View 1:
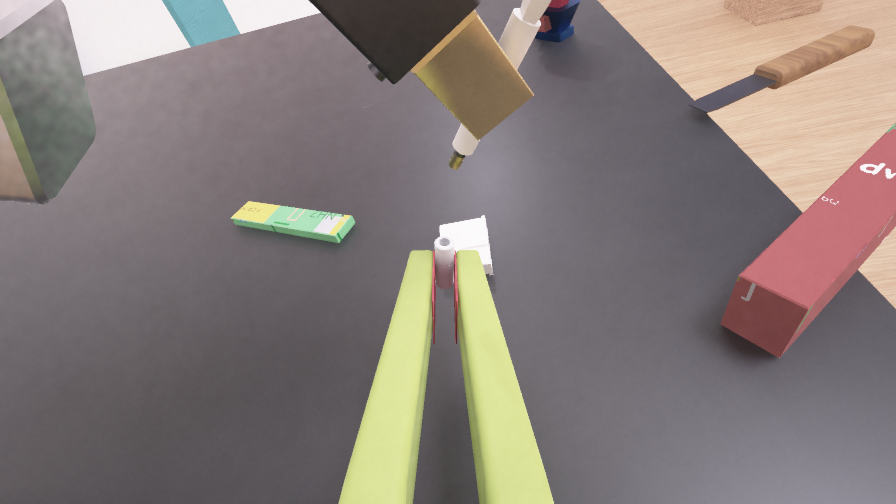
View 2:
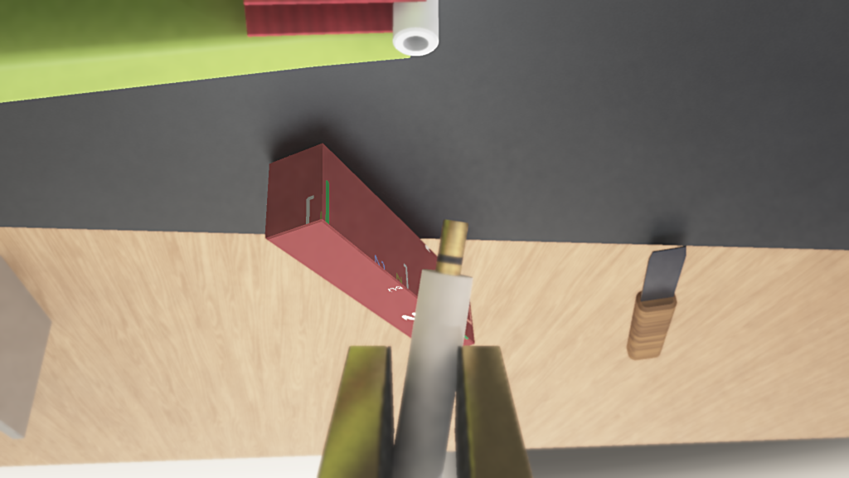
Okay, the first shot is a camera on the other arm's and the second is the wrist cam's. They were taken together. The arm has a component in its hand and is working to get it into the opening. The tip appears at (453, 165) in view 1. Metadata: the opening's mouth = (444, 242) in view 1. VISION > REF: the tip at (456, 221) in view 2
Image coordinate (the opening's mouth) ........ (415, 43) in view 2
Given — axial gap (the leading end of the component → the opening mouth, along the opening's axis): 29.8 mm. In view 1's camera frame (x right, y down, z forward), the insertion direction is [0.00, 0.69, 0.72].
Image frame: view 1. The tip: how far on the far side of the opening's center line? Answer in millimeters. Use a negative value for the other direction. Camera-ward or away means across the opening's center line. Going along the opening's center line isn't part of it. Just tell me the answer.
7.3
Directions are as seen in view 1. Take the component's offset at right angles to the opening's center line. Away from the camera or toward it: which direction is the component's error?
Away from the camera.
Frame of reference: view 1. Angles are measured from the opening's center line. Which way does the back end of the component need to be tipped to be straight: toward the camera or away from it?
The back end needs to be tipped away from the camera.
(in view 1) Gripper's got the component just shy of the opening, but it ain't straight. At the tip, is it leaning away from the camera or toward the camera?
Away
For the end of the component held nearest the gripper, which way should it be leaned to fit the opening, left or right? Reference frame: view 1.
left
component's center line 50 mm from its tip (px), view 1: (524, 23)
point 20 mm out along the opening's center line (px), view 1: (444, 201)
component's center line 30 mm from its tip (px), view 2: (426, 406)
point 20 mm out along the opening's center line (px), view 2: (415, 152)
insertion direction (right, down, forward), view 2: [0.00, -0.95, 0.31]
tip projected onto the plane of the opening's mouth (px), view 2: (453, 60)
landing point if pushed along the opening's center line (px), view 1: (453, 229)
